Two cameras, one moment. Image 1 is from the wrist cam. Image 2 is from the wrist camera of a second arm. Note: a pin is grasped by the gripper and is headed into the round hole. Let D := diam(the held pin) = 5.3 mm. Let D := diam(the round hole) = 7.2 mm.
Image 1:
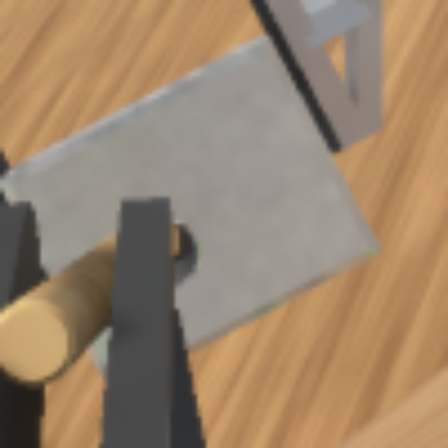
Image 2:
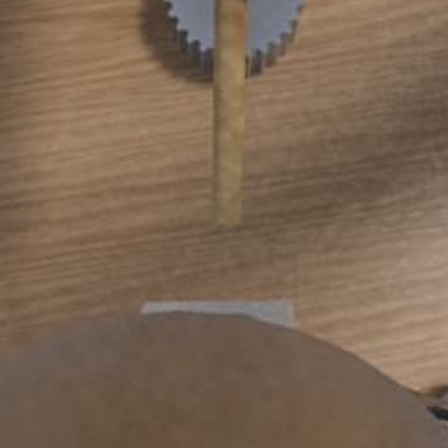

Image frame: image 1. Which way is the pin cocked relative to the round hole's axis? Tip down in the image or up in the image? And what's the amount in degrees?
2 deg down
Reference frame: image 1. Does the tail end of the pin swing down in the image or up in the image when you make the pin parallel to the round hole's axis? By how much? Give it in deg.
2 deg down
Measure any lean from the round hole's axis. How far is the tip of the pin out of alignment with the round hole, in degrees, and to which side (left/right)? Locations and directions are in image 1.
4 degrees, right
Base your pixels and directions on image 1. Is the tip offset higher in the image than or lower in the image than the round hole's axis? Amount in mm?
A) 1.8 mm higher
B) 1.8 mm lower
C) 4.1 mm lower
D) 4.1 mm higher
D
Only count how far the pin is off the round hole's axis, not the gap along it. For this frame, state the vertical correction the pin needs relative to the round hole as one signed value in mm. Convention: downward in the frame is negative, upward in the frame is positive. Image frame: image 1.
-4.1 mm
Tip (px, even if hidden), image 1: (152, 240)
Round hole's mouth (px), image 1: (163, 255)
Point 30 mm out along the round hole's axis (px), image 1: (154, 297)
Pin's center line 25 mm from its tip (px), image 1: (121, 267)
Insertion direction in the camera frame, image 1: [-0.07, 0.02, 1.00]
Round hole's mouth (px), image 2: (236, 319)
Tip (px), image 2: (226, 222)
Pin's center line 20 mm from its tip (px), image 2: (228, 111)
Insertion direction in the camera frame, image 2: [0.02, 0.92, 0.40]
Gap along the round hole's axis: 21.1 mm
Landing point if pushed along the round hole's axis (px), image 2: (228, 326)
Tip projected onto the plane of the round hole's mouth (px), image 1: (158, 216)
